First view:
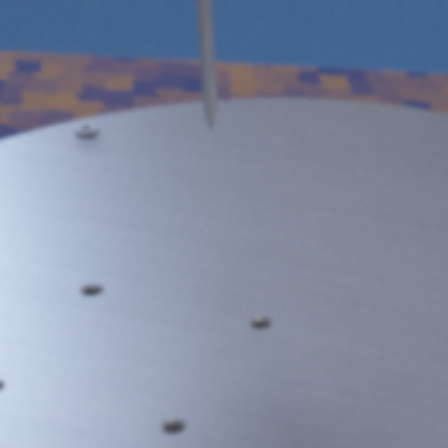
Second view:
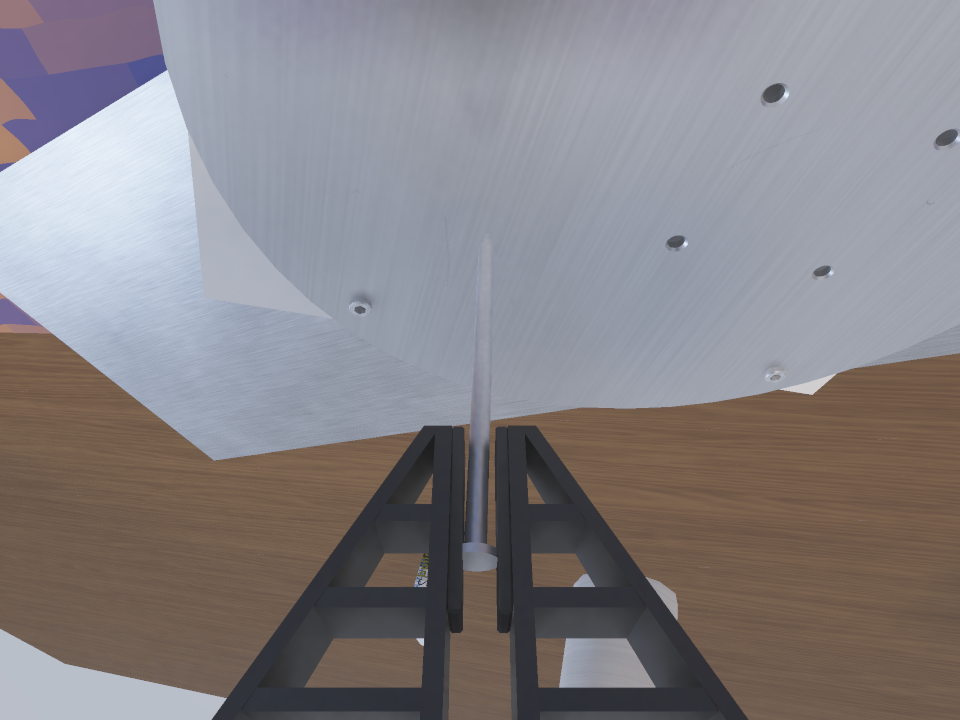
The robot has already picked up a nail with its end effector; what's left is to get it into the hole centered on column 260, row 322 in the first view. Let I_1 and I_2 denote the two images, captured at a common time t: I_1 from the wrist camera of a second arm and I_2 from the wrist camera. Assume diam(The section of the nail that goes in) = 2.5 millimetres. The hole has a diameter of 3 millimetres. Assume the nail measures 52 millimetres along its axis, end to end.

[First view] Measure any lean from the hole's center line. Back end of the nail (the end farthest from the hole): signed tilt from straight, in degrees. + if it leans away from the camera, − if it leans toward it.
2°
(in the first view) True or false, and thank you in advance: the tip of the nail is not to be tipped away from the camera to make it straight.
False
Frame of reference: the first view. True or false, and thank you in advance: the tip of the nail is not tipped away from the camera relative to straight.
True
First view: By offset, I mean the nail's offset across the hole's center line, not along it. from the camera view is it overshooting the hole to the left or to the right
to the left
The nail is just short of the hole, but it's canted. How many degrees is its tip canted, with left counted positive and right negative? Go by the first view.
+2°
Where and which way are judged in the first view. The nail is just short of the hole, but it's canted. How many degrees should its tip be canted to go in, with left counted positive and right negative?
-2°
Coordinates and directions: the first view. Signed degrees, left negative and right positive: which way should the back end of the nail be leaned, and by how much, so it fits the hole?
-2°
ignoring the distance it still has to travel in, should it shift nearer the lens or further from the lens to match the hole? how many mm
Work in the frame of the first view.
nearer the lens, 44 mm
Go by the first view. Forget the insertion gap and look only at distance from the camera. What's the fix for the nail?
Move it toward the camera.
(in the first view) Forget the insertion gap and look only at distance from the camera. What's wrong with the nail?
Too far from the camera.
